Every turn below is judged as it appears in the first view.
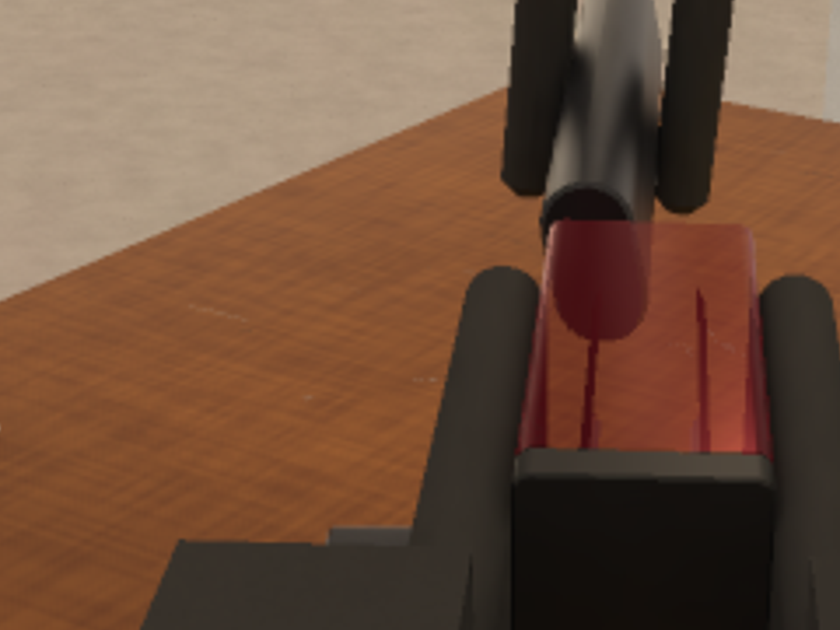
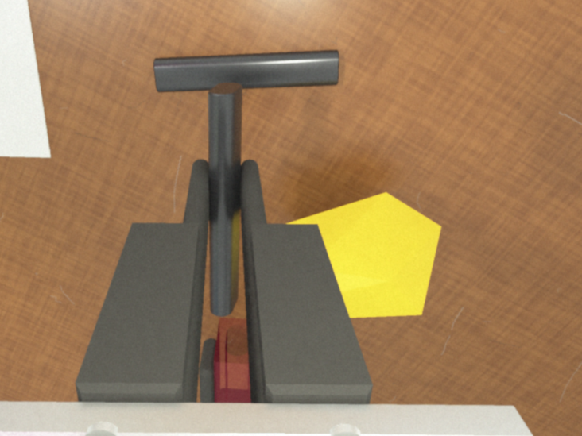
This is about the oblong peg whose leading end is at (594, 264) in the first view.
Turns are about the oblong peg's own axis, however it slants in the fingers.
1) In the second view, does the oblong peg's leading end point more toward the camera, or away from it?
away
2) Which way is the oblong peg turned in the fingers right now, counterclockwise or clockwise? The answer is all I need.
counterclockwise
